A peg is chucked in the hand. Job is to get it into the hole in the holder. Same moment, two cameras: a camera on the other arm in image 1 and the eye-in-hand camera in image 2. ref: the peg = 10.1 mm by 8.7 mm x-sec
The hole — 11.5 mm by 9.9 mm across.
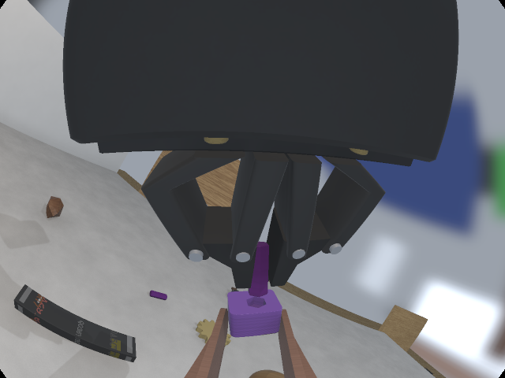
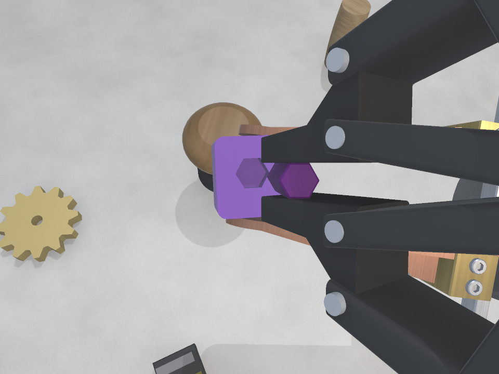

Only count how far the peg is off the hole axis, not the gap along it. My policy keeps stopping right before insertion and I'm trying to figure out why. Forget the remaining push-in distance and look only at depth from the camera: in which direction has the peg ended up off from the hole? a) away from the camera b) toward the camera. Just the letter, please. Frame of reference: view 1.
b

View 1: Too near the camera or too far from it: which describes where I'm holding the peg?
Too near the camera.

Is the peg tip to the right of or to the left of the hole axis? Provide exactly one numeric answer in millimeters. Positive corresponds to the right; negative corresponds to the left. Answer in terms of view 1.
0.5

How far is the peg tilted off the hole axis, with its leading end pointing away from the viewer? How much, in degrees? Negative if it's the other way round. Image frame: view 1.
-5

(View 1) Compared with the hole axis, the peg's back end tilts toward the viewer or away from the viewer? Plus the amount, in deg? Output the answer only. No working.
5° away
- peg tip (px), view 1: (257, 292)
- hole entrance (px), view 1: (256, 302)
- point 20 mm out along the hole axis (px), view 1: (257, 270)
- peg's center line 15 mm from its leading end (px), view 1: (258, 264)
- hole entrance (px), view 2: (252, 173)
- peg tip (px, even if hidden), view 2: (282, 176)
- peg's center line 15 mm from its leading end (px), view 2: (291, 178)
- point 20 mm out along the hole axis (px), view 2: (264, 174)
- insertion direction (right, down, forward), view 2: [-0.15, -0.06, 0.99]
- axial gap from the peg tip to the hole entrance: 11.3 mm
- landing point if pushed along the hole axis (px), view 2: (274, 175)
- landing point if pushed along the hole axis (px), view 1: (256, 310)
